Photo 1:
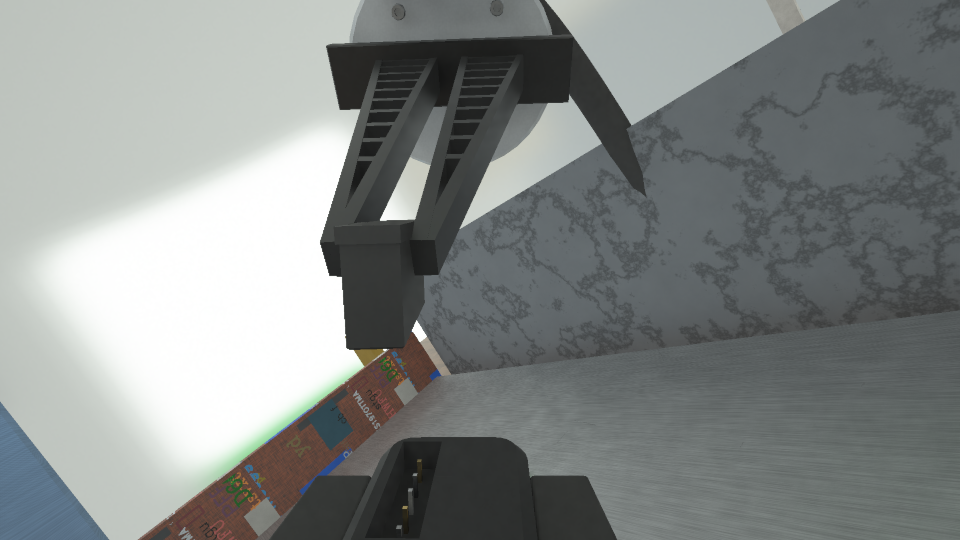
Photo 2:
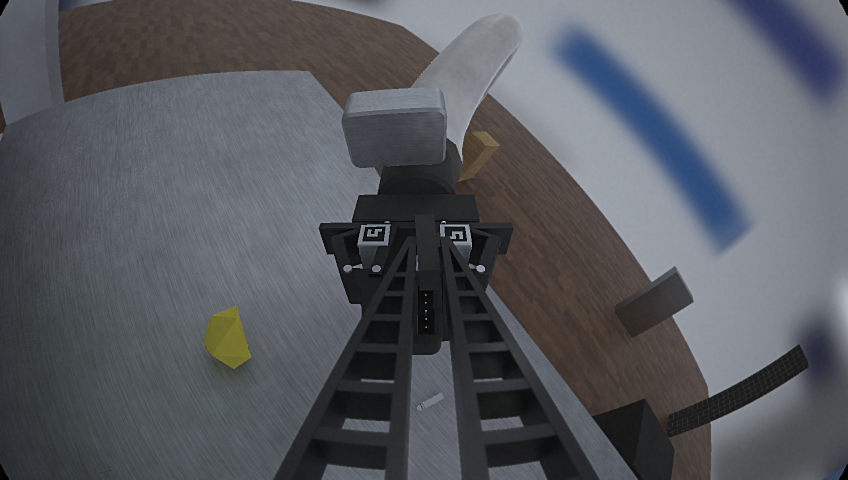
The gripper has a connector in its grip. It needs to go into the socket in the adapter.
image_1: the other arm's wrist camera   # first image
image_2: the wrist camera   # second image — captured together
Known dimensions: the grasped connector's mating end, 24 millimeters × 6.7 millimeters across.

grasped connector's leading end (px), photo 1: (393, 323)
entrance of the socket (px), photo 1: (409, 481)
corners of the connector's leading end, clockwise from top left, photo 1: (385, 305), (424, 304), (404, 349), (346, 351)
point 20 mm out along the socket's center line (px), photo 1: (404, 363)
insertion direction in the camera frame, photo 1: [0.02, 0.99, 0.14]
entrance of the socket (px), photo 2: (426, 309)
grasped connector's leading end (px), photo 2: (426, 264)
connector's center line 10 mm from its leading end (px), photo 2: (426, 247)
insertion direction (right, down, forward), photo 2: [0.00, 0.65, 0.76]
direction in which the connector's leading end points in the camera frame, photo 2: [0.00, 0.65, 0.76]
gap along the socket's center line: 28 mm
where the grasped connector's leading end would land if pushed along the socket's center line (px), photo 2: (426, 299)
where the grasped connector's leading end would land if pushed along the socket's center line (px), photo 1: (402, 503)

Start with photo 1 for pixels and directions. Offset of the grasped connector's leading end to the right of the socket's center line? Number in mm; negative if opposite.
-1

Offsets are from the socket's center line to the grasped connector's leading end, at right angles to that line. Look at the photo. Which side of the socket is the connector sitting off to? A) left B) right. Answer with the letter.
A

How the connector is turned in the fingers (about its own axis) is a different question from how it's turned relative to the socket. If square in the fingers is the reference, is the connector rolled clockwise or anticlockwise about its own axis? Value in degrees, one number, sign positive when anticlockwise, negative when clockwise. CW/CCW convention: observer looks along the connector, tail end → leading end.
4

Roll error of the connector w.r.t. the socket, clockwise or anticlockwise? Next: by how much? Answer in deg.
anticlockwise, 4°

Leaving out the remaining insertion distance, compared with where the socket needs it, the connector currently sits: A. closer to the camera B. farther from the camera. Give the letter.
A

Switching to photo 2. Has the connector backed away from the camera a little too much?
Yes

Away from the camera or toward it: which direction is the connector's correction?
Toward the camera.
